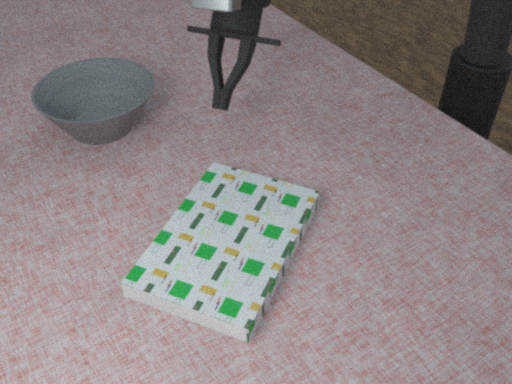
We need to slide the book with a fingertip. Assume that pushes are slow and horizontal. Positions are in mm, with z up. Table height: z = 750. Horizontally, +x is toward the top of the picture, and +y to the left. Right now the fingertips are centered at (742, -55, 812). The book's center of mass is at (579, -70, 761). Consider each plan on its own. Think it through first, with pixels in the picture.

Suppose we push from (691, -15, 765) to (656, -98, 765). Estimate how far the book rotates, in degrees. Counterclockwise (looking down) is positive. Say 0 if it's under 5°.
Center of mass: (228, 240)
Path: (185, 167) to (256, 187)
Looking along the push, its line passes 82 mm left of the center of mass.
Pushing on the left turns it clockwise.
Answer: -26

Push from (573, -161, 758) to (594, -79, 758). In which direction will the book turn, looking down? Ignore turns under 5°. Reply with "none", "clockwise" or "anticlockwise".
Center of mass: (228, 240)
Path: (317, 245) to (238, 231)
Looking along the push, its line passes 17 mm right of the center of mass.
Pushing on the right turns it counterclockwise.
Answer: anticlockwise

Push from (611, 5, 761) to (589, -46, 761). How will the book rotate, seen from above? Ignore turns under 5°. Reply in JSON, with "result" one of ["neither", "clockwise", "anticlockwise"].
Center of mass: (228, 240)
Path: (160, 218) to (206, 233)
The line of the push goes through the center of mass.
That leaves almost no lever to turn it.
Answer: {"result": "neither"}
